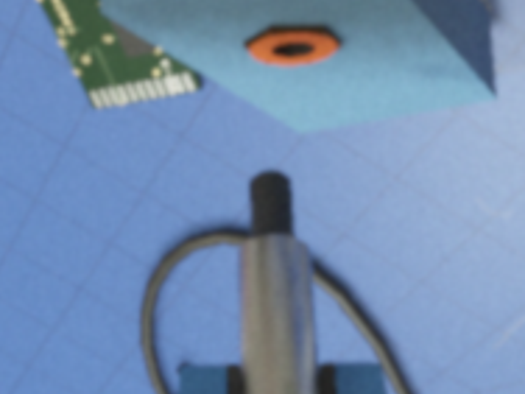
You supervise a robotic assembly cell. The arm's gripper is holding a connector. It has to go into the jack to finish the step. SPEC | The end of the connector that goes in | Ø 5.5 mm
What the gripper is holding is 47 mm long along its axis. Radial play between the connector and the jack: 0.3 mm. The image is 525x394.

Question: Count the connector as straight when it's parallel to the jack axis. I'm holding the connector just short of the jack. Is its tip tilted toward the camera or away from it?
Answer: Away from the camera.
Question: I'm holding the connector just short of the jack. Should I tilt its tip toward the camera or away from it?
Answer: Toward the camera.
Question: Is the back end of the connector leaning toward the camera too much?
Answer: Yes
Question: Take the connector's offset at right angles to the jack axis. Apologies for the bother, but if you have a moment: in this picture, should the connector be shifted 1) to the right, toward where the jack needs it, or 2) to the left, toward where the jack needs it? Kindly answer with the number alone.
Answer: 1
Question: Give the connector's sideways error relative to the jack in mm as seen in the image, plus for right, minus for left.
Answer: -3.7 mm
